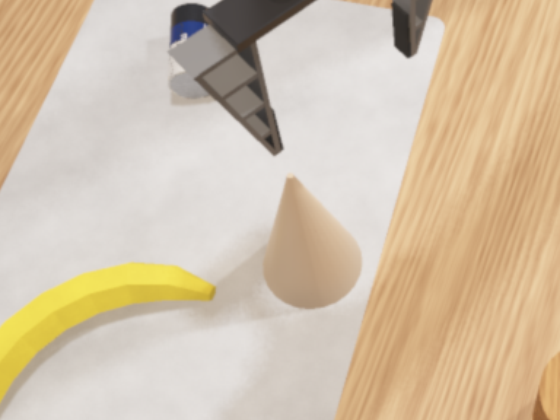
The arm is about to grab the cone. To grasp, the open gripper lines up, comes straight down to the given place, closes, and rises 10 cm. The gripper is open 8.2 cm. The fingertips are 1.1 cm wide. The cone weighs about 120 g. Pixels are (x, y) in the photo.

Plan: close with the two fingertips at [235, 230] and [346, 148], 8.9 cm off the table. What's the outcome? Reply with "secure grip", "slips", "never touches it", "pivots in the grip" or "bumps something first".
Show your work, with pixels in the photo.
Way in: clear.
The fingers overlap it by 2.1 cm from their tips.
Width at the pads: 1.4 cm
Once gripped, the pads press on it about 15° from head-on.
Weight: about 120 g
Center of mass: [307, 242], 0.3 cm horizontally from the middle of where it's gripped
The pads can hold that.
Answer: secure grip
